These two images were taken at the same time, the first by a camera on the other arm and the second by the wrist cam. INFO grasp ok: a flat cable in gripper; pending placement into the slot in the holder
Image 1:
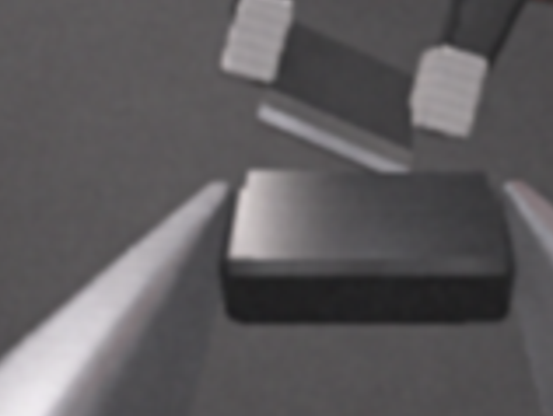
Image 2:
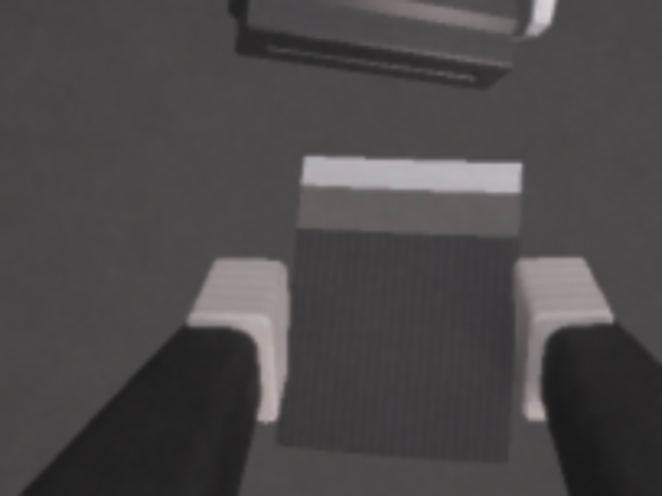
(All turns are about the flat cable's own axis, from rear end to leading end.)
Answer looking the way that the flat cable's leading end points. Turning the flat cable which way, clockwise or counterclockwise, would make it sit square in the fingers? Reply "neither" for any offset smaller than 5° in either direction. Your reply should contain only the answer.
Clockwise
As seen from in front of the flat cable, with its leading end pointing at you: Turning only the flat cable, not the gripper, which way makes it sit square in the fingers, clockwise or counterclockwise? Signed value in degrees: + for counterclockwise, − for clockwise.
7
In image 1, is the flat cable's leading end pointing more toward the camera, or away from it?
Toward
